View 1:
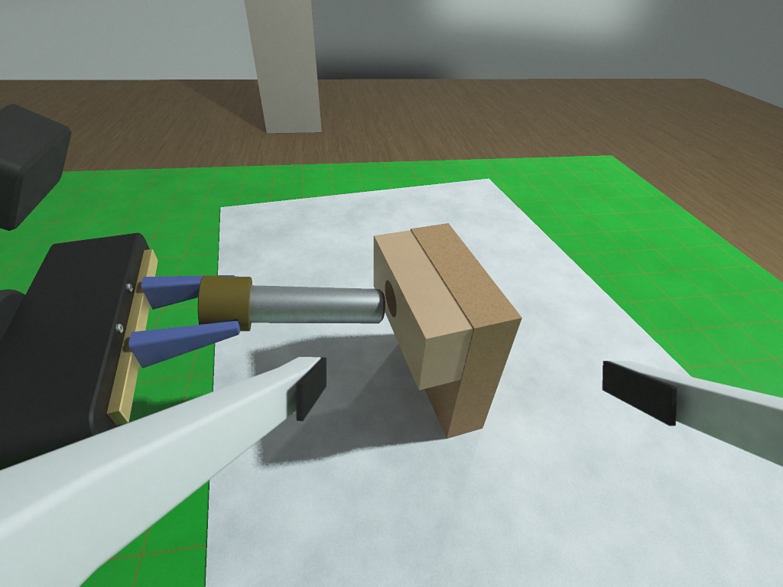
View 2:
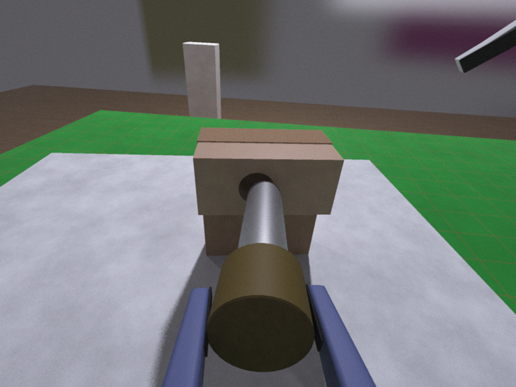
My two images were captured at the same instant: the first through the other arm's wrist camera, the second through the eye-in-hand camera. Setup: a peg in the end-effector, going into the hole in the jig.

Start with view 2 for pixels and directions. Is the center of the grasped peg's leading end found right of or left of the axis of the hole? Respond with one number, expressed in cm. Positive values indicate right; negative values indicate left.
0.49
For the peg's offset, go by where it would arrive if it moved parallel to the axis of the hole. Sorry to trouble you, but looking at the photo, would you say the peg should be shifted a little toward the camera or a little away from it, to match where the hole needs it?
toward
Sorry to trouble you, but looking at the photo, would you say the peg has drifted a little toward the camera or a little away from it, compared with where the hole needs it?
away
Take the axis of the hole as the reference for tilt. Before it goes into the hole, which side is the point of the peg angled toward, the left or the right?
It's angled toward the right.
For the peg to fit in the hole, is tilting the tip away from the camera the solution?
No
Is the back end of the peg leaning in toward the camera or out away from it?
toward
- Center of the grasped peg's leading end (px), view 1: (381, 306)
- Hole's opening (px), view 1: (390, 298)
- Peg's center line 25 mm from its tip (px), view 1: (344, 305)
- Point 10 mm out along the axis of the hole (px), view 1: (376, 301)
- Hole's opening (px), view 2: (256, 188)
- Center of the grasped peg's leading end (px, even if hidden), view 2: (264, 195)
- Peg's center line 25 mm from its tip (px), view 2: (263, 211)
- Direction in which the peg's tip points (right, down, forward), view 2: [0.05, -0.39, 0.92]
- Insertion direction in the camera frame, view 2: [-0.06, -0.54, 0.84]
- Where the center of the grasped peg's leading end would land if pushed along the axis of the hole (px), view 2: (263, 189)
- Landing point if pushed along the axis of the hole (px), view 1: (392, 304)
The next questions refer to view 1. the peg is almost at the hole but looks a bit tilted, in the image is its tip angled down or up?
its tip is angled down.
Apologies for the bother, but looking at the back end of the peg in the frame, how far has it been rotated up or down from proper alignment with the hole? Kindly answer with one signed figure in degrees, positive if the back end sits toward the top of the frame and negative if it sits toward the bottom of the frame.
+12°
